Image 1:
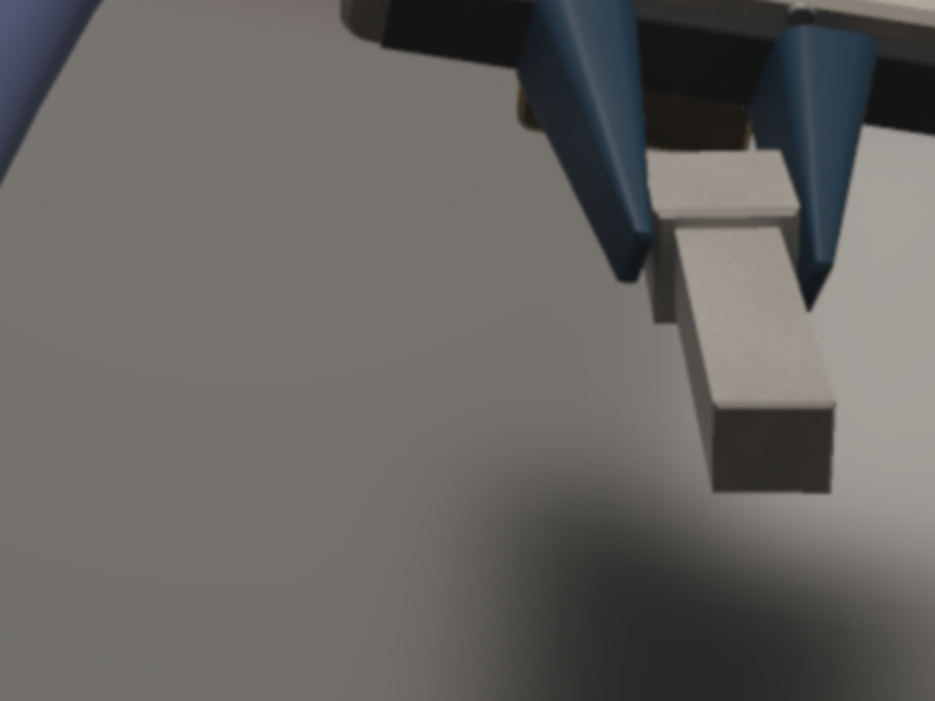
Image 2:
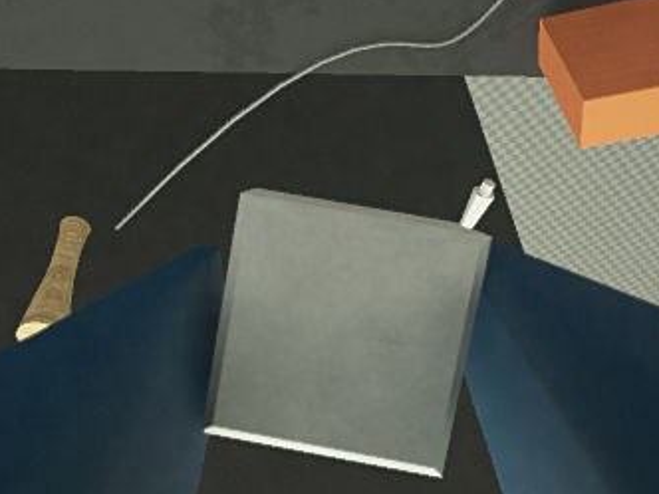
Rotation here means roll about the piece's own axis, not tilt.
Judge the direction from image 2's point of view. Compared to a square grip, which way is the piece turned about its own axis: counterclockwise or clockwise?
Clockwise
